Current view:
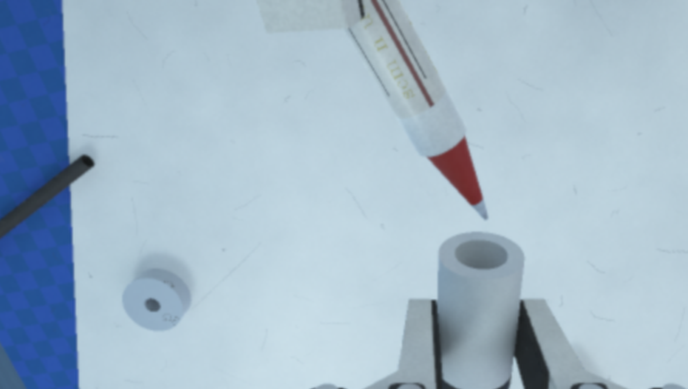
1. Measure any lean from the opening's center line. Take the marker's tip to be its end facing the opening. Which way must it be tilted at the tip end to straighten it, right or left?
left

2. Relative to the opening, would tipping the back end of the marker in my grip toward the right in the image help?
Yes

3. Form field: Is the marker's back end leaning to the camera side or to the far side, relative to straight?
The back end leans 11° to the camera side.

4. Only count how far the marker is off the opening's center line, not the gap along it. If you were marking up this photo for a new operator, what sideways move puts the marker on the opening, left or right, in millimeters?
Left, 0.7 mm

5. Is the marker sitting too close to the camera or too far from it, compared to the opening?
Too far

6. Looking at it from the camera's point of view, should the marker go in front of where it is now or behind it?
front
